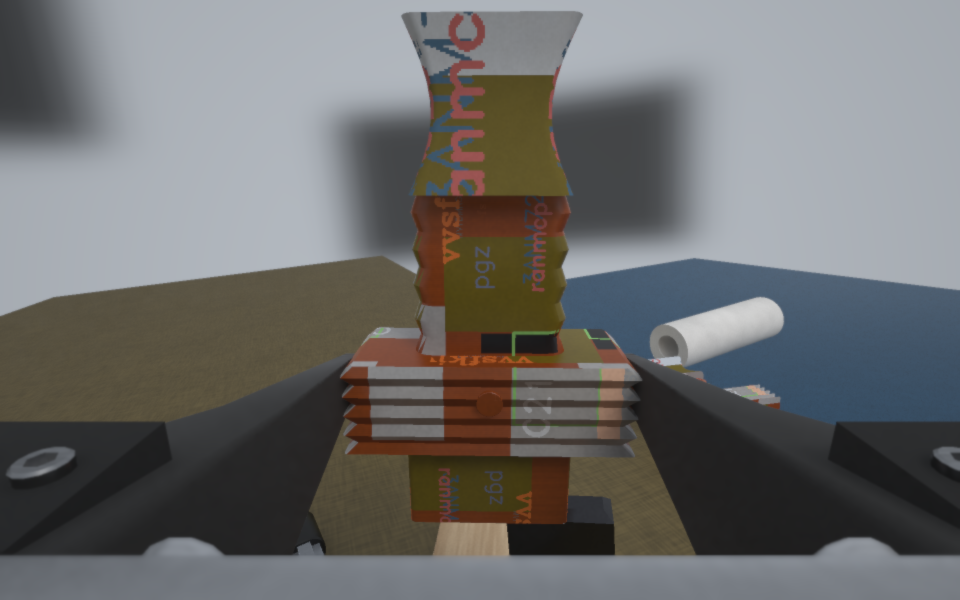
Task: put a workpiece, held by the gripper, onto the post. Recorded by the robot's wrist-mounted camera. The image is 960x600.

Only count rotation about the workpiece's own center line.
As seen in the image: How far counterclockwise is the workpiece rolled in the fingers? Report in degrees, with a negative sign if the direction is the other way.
-1.1

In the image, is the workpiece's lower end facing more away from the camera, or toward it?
Away
